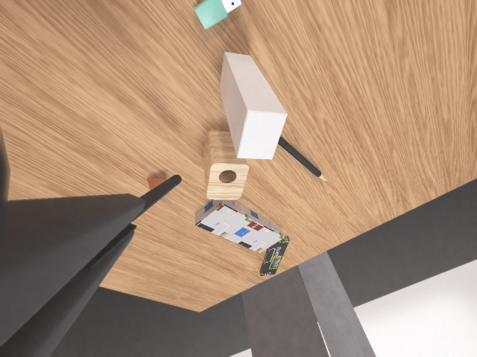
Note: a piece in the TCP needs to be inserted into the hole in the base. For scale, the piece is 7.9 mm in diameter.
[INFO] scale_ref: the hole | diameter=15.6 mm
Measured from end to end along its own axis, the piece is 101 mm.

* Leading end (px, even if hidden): [177, 179]
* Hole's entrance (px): [227, 176]
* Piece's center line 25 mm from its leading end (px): [167, 186]
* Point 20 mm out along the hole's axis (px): [230, 193]
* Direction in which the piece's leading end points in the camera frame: [0.00, -0.16, 0.99]
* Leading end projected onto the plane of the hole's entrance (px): [177, 172]
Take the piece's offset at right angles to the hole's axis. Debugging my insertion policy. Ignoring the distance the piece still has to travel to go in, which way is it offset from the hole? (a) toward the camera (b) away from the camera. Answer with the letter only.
a
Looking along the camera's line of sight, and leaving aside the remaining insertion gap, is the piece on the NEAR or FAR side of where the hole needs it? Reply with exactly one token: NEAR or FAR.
NEAR
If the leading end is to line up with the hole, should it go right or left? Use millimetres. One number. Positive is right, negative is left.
42
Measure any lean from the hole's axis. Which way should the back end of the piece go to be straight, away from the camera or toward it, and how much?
Away from the camera, 33 degrees.
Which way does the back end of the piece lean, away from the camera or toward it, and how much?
Toward the camera, 33 degrees.
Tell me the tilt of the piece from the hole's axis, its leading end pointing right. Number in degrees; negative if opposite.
10
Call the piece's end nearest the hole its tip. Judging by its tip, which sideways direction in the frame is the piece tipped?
Right
